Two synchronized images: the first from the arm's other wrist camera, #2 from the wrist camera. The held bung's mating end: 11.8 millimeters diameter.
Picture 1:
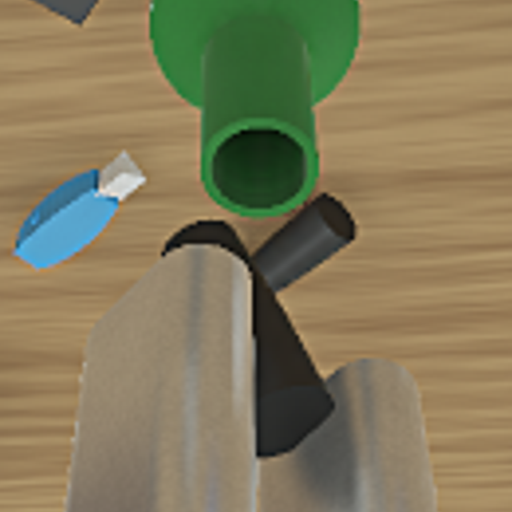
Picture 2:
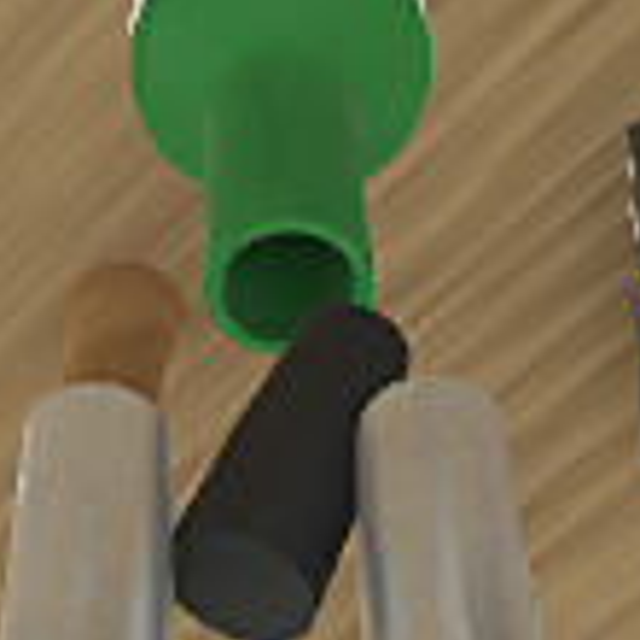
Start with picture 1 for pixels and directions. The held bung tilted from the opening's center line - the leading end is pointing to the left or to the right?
left
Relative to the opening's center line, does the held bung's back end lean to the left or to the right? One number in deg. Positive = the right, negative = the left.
20
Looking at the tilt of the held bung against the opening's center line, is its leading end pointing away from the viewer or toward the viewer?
toward
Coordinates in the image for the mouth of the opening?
[259, 169]
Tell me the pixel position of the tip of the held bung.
[199, 249]
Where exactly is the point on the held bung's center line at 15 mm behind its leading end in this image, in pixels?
[241, 338]
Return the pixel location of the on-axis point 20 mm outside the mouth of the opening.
[262, 261]
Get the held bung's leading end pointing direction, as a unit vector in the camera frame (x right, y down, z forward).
[-0.33, -0.72, 0.61]
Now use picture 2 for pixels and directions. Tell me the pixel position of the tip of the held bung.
[355, 346]
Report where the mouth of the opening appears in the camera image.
[289, 289]
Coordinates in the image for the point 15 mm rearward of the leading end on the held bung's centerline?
[294, 470]
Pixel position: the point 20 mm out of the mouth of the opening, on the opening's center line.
[295, 430]
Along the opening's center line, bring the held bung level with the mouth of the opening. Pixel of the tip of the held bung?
[345, 236]
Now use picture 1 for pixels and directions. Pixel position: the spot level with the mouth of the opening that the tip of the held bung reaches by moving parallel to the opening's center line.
[201, 176]
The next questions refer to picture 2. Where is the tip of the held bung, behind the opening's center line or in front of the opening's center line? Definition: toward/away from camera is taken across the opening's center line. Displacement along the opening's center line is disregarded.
in front
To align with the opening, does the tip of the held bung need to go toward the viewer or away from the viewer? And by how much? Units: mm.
5.4 mm away
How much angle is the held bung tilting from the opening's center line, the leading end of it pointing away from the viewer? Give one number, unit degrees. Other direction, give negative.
-4
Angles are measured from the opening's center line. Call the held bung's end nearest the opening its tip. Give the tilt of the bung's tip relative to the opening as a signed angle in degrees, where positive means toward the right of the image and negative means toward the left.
+22°
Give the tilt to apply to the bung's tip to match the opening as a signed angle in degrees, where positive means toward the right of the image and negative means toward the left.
-22°
